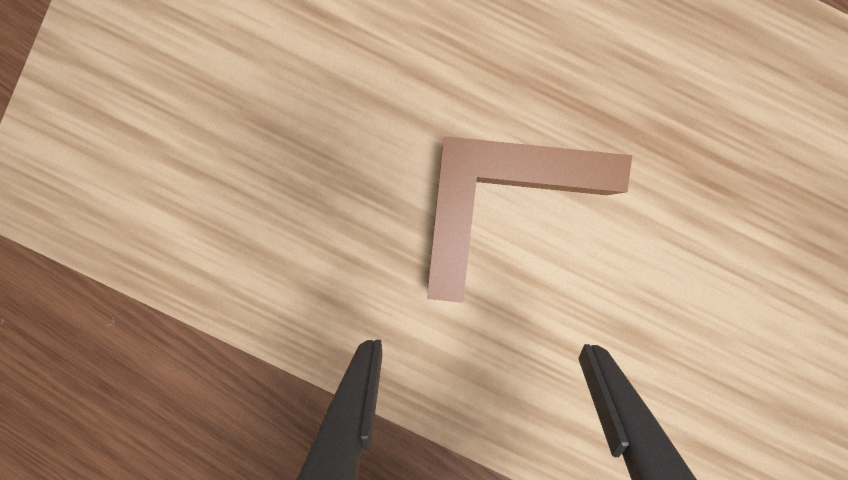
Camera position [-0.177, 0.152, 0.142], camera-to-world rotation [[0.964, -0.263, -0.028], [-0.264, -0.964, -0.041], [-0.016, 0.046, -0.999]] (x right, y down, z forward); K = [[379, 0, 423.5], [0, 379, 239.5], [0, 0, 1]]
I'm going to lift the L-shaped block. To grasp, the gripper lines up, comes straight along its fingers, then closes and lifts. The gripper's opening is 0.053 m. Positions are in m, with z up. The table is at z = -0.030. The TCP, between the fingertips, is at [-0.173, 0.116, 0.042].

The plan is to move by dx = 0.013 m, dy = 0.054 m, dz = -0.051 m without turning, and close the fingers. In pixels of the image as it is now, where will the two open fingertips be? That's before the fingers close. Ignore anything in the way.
[394, 166] and [528, 168]

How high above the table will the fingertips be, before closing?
0.021 m

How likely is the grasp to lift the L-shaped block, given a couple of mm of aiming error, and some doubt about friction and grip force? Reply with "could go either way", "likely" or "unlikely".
unlikely

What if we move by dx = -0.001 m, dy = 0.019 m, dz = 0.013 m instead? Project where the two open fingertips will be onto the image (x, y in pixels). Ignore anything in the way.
[349, 285] and [579, 290]

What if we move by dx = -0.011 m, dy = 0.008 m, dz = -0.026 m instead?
[355, 307] and [512, 310]

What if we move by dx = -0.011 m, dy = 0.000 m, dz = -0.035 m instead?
[364, 322] and [511, 325]

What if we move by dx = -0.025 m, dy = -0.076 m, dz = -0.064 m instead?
[392, 476] and [511, 479]

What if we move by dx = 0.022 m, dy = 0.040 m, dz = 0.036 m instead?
[418, 153] and [739, 157]

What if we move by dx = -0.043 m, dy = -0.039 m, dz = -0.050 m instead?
[321, 425] and [451, 428]

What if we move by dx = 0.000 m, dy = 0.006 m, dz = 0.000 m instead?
[376, 324] and [574, 328]

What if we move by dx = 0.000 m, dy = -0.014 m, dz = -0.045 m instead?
[406, 342] and [542, 345]
